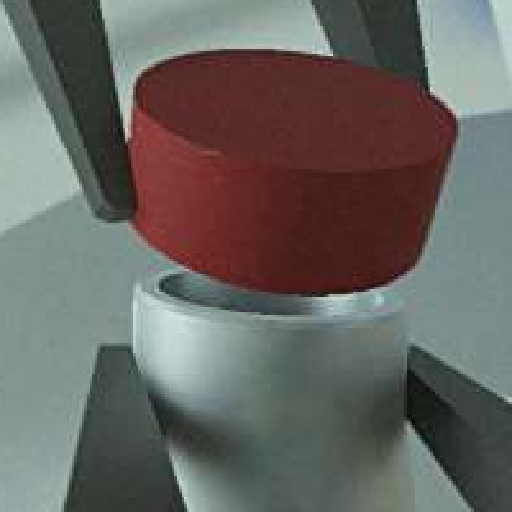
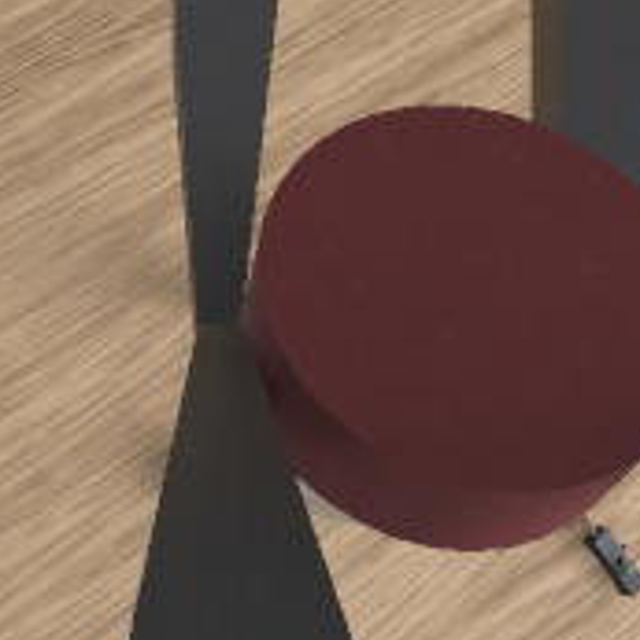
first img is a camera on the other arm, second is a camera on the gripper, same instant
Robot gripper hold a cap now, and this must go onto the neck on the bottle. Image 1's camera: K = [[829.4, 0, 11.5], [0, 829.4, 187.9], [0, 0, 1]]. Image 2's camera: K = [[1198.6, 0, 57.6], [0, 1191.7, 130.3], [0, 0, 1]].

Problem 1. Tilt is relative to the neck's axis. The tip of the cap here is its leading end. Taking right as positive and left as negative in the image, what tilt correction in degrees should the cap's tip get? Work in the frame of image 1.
7.0°

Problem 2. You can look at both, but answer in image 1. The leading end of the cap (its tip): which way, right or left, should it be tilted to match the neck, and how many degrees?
Right, 7.0°

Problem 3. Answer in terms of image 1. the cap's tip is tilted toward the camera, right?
no

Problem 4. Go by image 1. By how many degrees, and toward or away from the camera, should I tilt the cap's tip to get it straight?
22.1 degrees, toward the camera.

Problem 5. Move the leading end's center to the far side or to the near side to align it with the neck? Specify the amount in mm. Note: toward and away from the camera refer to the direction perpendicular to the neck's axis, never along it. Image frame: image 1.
far side, 0.2 mm

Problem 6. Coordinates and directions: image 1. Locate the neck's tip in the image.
(266, 289)

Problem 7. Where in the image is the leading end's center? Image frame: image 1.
(267, 212)

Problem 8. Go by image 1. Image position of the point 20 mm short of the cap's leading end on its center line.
(286, 111)

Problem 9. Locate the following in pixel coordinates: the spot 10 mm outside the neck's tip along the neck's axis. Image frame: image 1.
(268, 235)

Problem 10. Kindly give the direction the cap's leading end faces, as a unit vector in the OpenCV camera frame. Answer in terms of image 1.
[-0.01, 0.88, 0.48]

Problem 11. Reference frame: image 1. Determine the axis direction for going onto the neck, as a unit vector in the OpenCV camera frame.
[-0.01, 1.00, 0.10]

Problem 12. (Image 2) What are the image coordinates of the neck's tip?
(409, 360)

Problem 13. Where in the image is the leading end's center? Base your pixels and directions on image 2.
(433, 356)

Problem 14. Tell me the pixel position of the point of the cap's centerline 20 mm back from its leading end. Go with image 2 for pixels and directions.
(471, 286)

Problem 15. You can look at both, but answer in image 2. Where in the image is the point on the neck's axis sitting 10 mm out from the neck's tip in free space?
(424, 357)

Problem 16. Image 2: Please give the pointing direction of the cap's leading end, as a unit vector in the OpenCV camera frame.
[0.02, 0.58, 0.81]

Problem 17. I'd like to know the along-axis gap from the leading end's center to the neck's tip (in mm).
14.4 mm

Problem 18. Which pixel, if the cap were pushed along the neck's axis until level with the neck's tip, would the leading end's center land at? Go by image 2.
(411, 359)

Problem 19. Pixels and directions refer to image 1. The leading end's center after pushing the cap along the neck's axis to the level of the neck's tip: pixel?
(264, 289)

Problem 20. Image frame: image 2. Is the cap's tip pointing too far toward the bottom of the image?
Yes

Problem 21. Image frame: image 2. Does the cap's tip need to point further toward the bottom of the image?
No
